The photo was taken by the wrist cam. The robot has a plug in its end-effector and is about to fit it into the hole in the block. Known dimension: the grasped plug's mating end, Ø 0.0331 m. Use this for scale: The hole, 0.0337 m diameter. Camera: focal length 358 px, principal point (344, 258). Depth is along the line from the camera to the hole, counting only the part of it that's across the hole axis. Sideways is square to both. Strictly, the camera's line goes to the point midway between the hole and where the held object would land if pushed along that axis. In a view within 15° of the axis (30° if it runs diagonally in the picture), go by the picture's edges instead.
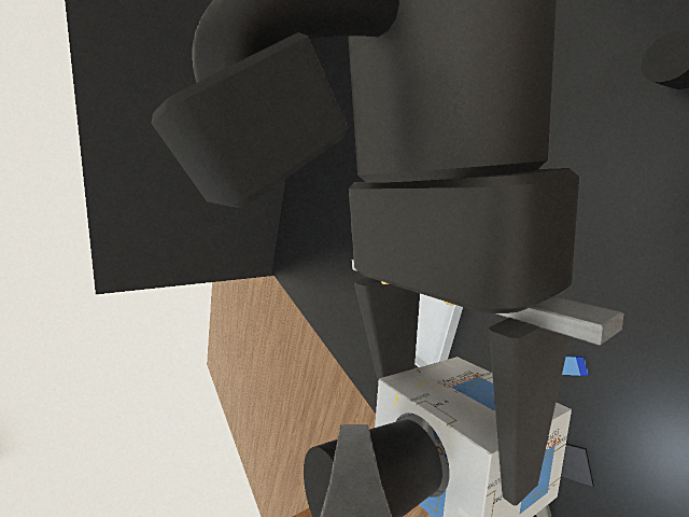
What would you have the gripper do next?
It's lined up and straight, so push it straight in.

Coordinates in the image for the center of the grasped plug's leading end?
(415, 455)

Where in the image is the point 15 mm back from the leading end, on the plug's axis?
(389, 468)

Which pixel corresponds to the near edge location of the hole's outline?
(441, 442)

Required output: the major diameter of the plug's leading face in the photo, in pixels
79 px

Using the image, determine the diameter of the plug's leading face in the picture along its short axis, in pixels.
42 px

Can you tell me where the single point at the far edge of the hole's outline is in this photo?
(398, 463)

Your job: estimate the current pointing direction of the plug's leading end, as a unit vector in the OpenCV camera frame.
[0.83, -0.04, 0.56]

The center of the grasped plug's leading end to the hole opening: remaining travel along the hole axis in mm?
2 mm

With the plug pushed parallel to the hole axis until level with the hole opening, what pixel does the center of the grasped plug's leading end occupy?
(418, 454)

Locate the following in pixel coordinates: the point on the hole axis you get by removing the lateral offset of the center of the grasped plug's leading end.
(415, 455)
